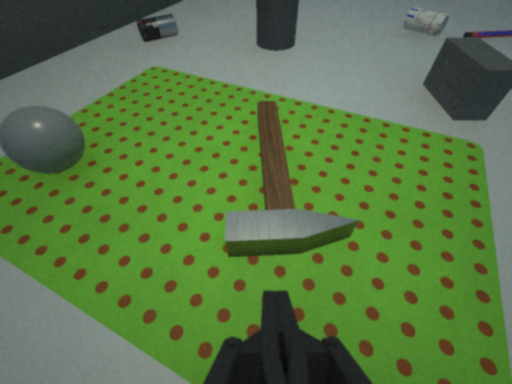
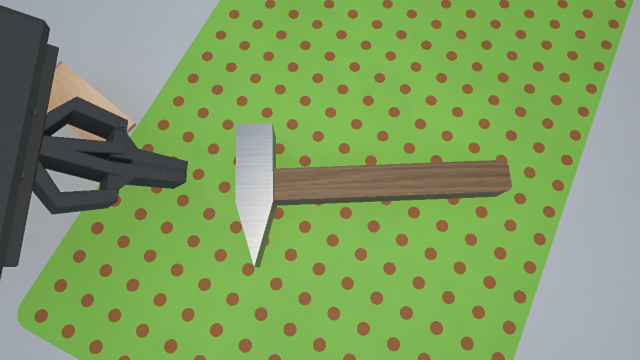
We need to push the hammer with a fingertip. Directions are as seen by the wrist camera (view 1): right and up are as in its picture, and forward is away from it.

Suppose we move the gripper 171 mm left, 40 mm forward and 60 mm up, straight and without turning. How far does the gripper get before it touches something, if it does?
All the way
